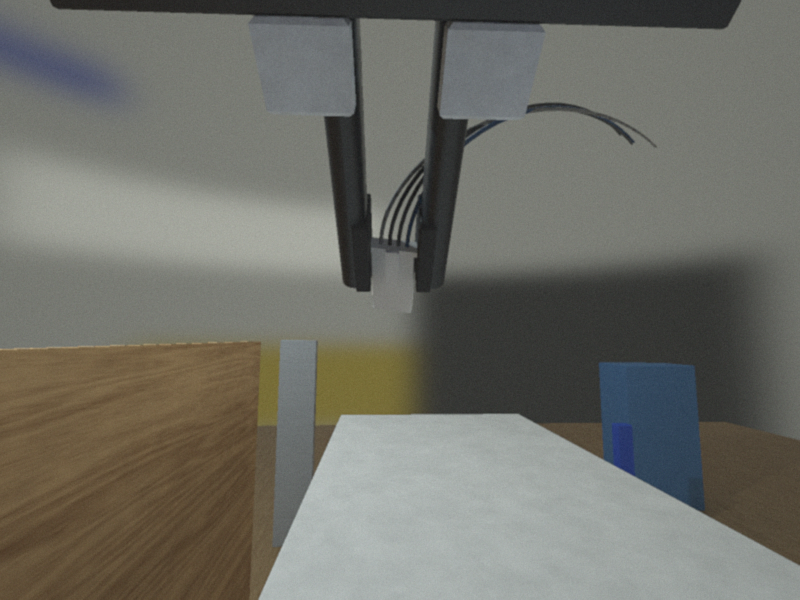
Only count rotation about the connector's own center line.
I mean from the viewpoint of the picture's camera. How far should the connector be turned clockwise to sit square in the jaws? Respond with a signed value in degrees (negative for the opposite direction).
-10
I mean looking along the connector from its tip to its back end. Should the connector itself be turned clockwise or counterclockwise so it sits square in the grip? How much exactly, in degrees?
Clockwise, 10°
